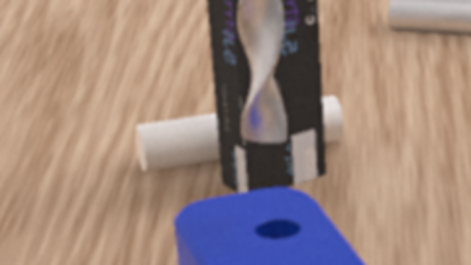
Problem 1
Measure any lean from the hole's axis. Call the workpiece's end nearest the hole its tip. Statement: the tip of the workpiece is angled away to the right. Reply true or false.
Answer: false

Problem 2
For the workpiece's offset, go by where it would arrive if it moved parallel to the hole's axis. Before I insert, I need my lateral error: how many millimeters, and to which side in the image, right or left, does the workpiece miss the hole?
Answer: 1.6 mm, left

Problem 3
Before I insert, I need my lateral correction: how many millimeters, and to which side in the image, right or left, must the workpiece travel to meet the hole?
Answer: 1.6 mm, right
